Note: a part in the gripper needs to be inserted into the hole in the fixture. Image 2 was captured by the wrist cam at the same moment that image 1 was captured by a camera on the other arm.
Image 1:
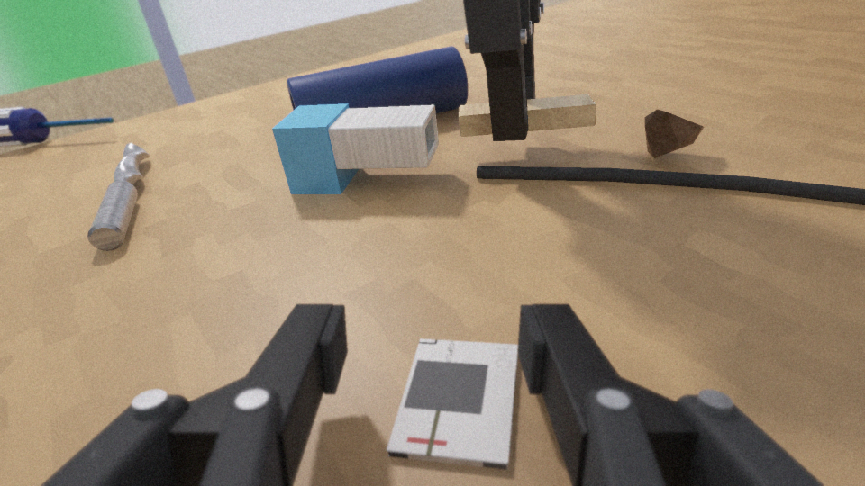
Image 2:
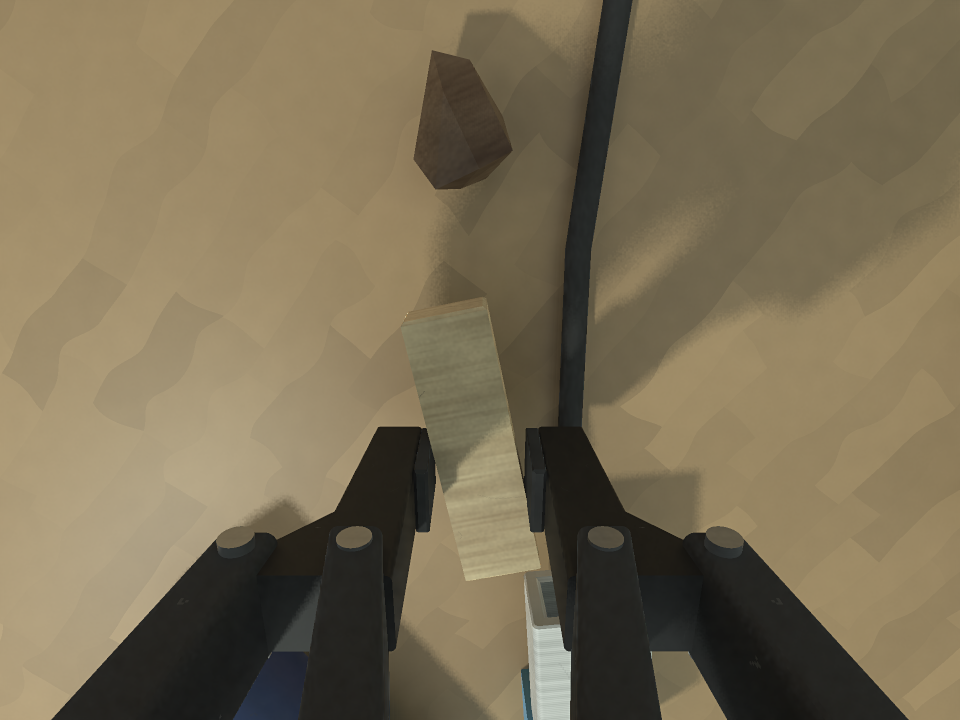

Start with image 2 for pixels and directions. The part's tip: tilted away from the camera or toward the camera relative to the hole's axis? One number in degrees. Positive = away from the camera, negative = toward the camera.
1.1
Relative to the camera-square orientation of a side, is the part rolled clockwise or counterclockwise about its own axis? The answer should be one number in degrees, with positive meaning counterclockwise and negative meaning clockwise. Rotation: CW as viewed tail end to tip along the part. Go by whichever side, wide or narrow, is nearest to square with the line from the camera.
-6.2
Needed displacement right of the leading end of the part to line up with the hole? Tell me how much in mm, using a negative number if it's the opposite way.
15.9
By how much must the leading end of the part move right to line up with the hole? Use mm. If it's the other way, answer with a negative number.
15.9
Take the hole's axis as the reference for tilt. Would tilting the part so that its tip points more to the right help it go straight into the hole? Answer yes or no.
no
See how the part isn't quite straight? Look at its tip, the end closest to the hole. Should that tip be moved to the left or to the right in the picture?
Left
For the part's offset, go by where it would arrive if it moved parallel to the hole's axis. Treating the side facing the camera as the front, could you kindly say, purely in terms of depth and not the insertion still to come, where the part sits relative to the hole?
In front of it
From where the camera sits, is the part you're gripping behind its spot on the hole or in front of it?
In front
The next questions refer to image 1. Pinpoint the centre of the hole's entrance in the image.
(431, 135)
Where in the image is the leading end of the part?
(459, 121)
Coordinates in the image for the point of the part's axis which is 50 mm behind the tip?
(586, 110)
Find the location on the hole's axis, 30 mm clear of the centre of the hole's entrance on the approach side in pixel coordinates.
(510, 133)
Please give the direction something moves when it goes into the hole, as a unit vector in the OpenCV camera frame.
[-0.98, -0.02, 0.22]
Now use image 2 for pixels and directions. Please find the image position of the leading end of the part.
(502, 562)
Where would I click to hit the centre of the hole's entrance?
(584, 592)
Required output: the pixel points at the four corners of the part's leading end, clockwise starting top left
(470, 557), (534, 545), (538, 568), (469, 580)
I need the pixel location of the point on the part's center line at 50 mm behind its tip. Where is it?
(447, 322)
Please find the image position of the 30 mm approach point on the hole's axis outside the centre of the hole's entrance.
(581, 458)
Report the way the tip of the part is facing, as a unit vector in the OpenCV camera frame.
[0.20, 0.93, 0.31]
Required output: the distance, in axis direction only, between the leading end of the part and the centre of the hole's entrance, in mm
8.4 mm
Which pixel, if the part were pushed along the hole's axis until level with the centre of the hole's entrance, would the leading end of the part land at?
(505, 598)
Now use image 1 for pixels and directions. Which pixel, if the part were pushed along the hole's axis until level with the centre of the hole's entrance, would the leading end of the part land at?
(439, 121)
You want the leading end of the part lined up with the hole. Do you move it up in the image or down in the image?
Down
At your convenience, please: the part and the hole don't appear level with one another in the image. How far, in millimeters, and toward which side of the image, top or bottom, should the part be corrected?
Toward the bottom, 5.3 mm
